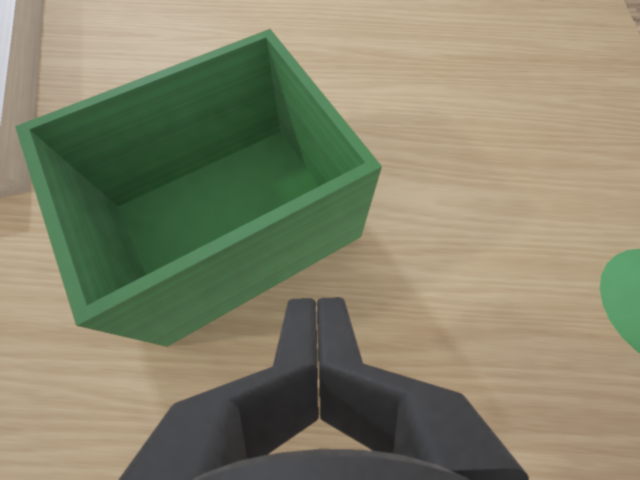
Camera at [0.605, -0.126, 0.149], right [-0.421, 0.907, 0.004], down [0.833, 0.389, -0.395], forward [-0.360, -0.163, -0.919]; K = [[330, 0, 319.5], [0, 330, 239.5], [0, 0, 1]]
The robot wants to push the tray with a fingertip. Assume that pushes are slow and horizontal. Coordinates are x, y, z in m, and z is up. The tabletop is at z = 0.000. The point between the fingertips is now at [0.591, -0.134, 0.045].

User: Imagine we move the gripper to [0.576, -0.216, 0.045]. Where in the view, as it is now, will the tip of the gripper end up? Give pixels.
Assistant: [129, 190]

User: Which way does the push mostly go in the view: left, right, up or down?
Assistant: left

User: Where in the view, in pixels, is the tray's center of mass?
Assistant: [221, 197]

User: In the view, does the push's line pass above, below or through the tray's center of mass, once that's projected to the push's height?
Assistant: Below it

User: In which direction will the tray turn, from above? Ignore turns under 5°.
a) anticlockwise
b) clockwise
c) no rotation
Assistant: b

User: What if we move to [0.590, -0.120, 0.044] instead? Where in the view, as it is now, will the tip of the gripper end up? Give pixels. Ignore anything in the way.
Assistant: [358, 343]

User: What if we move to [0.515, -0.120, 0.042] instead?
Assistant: [429, 161]
